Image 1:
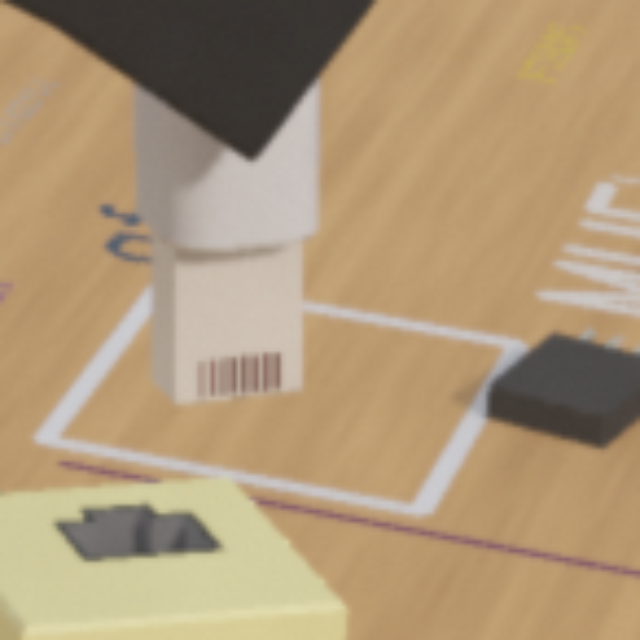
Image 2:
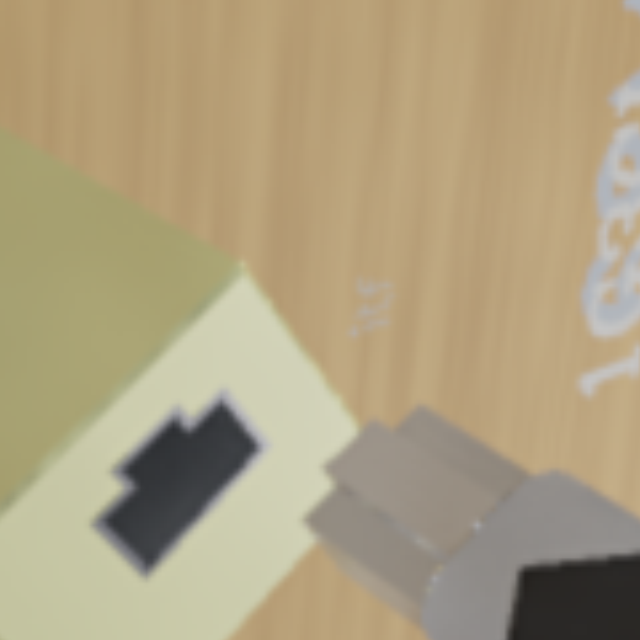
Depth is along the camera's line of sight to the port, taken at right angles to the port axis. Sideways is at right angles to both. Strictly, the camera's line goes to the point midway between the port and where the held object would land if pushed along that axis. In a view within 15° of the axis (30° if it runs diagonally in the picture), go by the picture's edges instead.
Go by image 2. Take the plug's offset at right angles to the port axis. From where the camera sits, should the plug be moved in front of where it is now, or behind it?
in front
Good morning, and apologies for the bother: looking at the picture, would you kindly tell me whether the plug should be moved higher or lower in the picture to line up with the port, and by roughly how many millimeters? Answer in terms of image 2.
Lower, by 7 mm
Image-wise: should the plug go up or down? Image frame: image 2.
Down
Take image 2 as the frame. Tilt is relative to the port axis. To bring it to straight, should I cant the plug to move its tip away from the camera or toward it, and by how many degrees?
Tip toward the camera, 4°
